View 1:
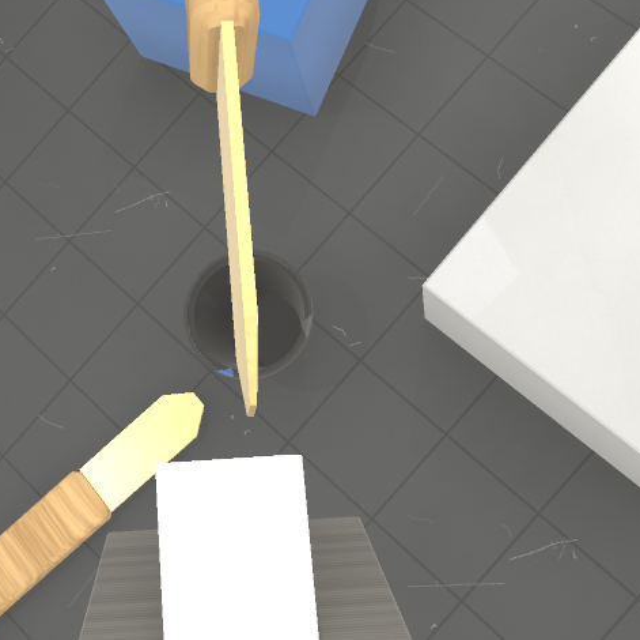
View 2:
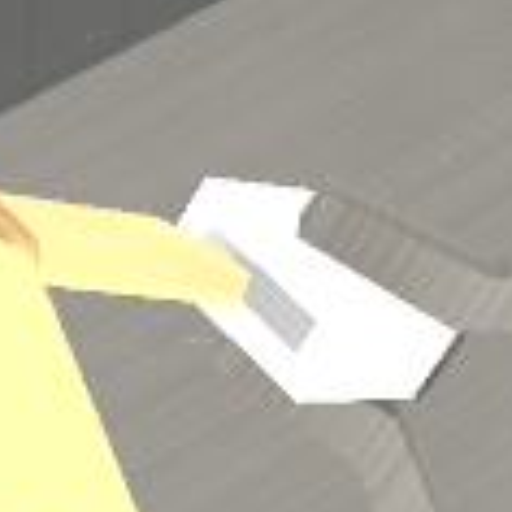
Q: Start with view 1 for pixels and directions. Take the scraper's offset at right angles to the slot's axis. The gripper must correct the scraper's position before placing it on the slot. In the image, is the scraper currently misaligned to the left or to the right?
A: To the right
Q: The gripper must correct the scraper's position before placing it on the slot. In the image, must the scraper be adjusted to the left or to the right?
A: To the left
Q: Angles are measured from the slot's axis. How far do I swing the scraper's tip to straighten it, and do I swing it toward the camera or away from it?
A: 3°, away from the camera
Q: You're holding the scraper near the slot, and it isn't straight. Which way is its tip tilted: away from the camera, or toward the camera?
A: toward
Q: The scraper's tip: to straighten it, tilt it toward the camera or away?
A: Away, by 3°.
